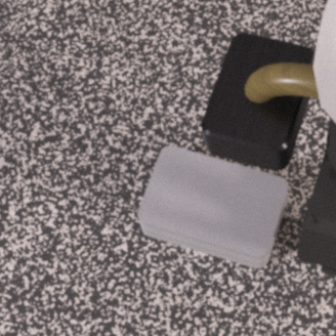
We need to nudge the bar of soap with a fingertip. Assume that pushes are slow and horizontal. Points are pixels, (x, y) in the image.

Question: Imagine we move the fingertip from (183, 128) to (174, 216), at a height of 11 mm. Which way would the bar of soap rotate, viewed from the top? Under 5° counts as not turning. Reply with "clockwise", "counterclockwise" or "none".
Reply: counterclockwise

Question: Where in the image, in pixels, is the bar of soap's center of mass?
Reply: (214, 206)
